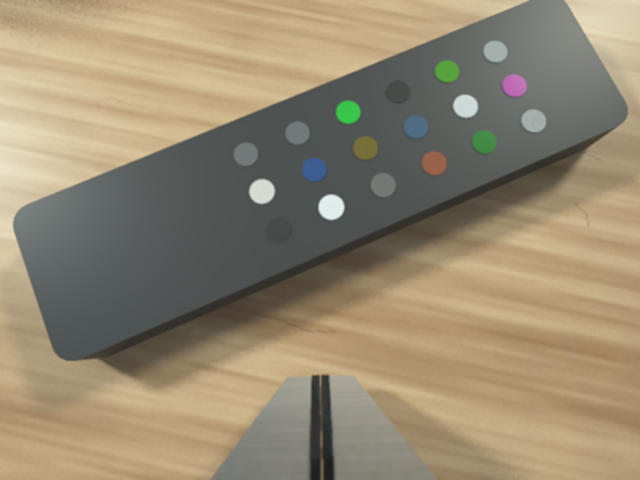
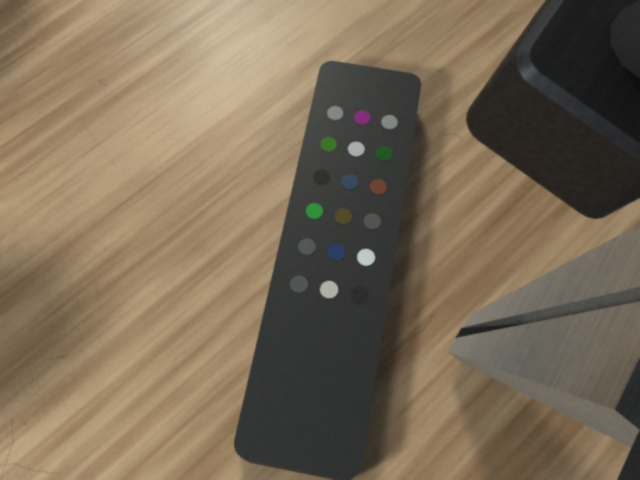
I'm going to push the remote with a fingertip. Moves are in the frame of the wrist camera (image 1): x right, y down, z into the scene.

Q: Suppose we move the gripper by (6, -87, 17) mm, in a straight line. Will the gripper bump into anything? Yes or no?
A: Yes
